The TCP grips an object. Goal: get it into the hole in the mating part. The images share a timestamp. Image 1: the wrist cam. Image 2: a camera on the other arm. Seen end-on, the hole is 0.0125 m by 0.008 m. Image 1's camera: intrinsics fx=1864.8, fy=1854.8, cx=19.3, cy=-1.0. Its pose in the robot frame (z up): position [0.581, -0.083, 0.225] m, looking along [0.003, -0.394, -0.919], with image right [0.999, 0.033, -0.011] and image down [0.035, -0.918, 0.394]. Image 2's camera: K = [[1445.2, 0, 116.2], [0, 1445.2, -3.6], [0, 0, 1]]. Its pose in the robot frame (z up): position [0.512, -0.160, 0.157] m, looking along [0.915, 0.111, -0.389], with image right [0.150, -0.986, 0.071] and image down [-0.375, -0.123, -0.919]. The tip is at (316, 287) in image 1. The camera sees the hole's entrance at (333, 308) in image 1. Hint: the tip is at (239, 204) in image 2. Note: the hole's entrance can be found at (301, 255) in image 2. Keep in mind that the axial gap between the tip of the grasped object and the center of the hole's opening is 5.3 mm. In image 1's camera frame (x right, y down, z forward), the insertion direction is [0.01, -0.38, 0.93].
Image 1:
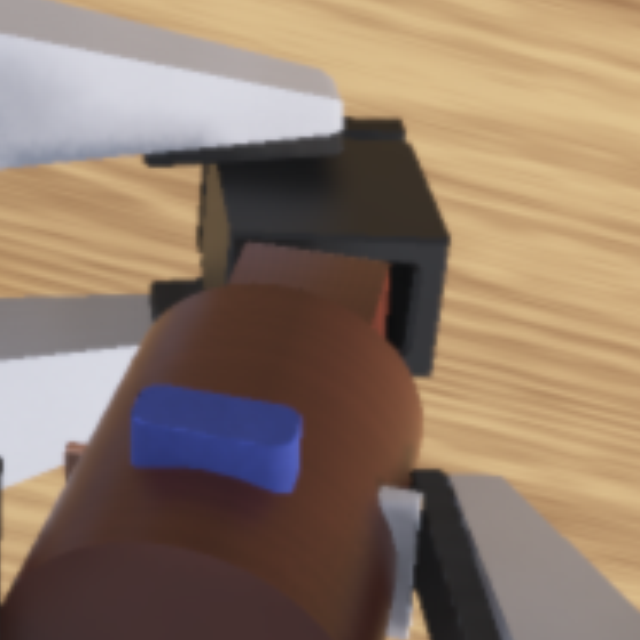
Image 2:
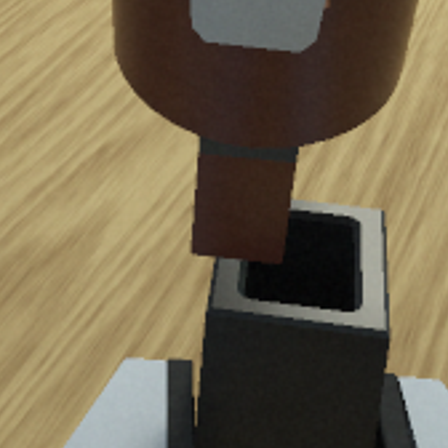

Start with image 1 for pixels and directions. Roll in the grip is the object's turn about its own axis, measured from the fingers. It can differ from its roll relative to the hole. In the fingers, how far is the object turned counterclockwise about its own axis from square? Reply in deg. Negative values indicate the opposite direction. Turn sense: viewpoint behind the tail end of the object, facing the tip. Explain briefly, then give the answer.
Across its tip, its midline runs from (249, 276) to (384, 297)
Square in the fingers, that would run from (249, 274) to (384, 300)
So it's rolled about 3° counterclockwise
Answer: 3

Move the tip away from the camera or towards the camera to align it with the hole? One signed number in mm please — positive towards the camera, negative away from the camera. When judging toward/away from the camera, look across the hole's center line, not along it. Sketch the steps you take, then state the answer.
Image 1: tip at (316, 287), hole at (333, 308)
Image 2: tip at (239, 204), hole at (301, 255)
Let g be the gap along the axis, d the offset away from image 1's camera, and s the offset to the right in image 1
s ≈ -0.8 mm
In image 1 it looks -1.9 mm out along the axis: 0.54 g + 0.84 d = -1.9
In image 2 it looks 3.0 mm out along the axis: 0.85 g + 0.18 d + 0.5 s = 3.0
Solving: g = 5.2 mm, d = -5.6 mm
Answer: -5.6

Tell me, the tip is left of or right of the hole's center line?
left

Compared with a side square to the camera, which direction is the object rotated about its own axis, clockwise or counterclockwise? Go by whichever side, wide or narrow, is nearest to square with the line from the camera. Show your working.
Across its tip, its midline runs from (249, 276) to (384, 297)
Square to the camera, that would run from (251, 263) to (381, 311)
So it's rolled about 14° counterclockwise
Answer: counterclockwise

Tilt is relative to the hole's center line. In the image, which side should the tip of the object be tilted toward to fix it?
Left

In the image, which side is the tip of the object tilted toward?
Right

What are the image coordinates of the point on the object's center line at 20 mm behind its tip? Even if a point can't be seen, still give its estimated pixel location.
(264, 434)

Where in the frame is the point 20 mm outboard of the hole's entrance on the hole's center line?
(375, 458)

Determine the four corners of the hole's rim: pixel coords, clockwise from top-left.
(259, 262), (416, 267), (405, 353), (251, 348)

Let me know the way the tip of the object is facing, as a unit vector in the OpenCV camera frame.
[0.31, -0.36, 0.88]

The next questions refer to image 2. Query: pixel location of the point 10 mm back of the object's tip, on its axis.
(250, 108)

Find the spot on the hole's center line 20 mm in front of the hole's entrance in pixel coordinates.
(330, 15)

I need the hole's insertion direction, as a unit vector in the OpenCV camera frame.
[-0.05, 0.92, 0.38]

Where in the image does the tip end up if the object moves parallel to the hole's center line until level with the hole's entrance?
(233, 265)

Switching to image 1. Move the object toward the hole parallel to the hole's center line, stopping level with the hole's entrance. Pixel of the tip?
(306, 252)
